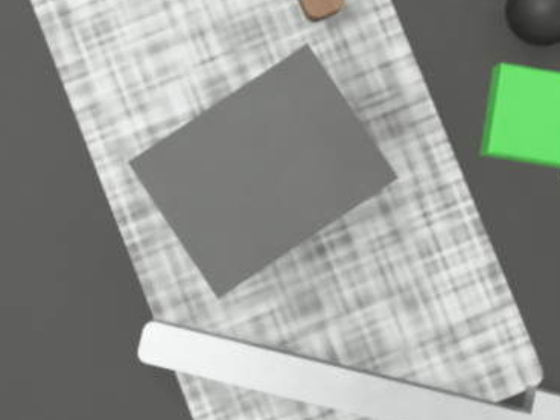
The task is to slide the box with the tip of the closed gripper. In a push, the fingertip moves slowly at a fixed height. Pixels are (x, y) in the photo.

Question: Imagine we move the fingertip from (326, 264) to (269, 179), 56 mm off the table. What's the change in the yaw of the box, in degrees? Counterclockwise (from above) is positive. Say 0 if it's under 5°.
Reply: 0
